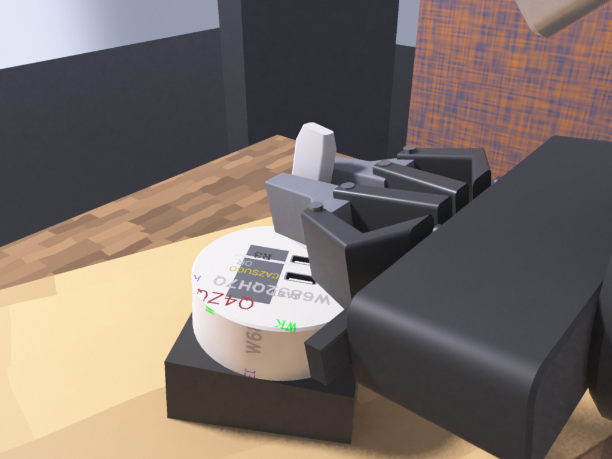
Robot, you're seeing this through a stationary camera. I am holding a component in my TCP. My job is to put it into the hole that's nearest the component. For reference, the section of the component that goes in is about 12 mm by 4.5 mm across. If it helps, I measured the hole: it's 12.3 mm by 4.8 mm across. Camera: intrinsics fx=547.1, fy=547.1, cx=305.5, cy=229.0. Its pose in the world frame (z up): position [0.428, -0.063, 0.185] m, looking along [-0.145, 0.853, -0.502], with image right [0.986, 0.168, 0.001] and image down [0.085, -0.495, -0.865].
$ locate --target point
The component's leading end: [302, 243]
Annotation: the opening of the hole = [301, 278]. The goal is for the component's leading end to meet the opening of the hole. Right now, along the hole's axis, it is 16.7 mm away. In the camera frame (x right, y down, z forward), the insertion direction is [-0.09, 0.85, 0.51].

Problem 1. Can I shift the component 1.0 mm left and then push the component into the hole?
Not yet. That move goes the wrong way. Tilt the component's back end 2.1 deg left, pivoting on its tip. Twist it 32.7 deg counterclockwise, as seen from its back end. Move the component 1.0 mm right. Then push it straight in.
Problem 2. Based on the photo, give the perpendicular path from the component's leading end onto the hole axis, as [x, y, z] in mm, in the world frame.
[1.1, -0.4, -0.1]
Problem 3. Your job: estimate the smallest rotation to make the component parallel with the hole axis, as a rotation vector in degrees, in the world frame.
[-1, -2, 0]
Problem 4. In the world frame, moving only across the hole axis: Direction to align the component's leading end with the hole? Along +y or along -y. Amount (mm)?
-y, 0.4 mm
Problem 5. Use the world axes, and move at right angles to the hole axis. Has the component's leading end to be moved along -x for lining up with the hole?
No
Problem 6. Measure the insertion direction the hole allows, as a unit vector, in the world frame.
[-0.09, 0.00, -1.00]
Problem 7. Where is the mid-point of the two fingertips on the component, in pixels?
[297, 192]
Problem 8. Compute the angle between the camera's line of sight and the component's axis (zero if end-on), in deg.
56.5 deg
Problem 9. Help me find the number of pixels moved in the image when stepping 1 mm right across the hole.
2.4
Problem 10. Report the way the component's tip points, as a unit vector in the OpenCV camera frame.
[-0.12, 0.84, 0.53]
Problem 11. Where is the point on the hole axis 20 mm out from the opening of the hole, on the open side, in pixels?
[305, 237]
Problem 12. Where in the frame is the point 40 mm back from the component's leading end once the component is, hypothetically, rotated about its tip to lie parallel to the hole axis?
[311, 149]
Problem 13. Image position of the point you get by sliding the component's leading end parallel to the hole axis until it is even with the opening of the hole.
[298, 277]
